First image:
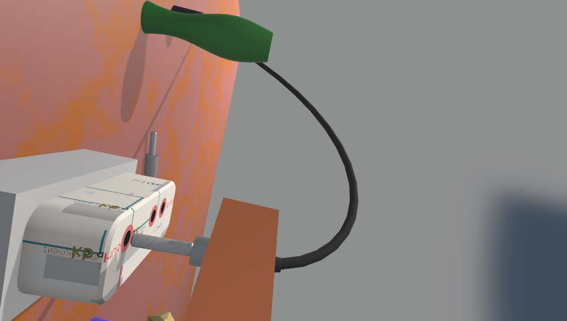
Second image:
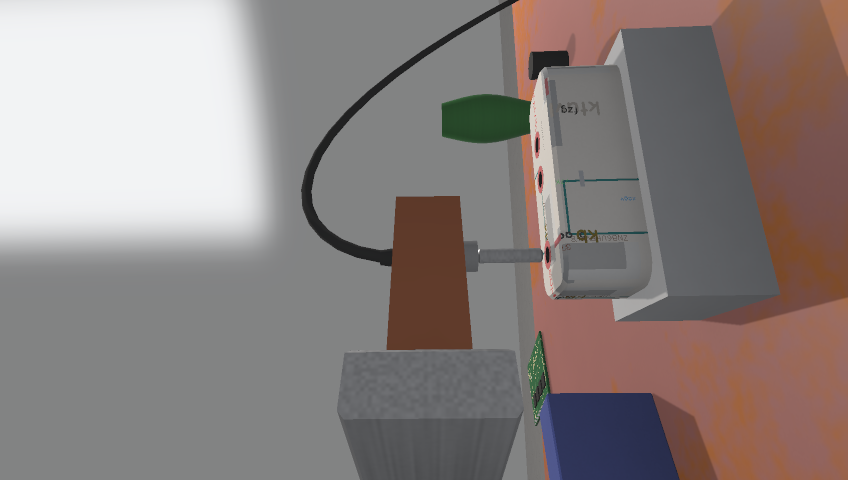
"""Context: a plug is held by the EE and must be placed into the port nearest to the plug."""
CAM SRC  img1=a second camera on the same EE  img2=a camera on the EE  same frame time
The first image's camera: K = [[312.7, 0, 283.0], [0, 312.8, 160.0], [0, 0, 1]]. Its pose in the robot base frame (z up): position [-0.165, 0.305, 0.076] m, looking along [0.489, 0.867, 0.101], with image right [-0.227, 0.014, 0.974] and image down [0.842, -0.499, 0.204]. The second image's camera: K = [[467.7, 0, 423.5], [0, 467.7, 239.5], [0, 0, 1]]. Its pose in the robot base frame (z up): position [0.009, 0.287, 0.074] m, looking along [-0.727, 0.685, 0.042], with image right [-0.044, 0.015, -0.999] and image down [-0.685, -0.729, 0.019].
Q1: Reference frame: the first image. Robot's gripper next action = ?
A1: It's lined up and straight, so slide it straight in.
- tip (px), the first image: [132, 239]
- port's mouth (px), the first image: [127, 238]
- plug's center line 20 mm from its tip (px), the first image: [199, 251]
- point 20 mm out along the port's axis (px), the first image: [194, 250]
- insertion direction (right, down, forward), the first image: [-0.97, -0.20, -0.10]
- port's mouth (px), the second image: [547, 254]
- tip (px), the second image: [542, 255]
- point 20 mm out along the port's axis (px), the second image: [475, 256]
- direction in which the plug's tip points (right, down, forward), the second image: [1.00, -0.02, -0.04]
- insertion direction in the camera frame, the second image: [1.00, -0.02, -0.04]
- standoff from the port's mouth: 1.5 mm
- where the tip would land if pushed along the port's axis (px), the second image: [547, 255]
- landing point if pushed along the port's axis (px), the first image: [126, 238]
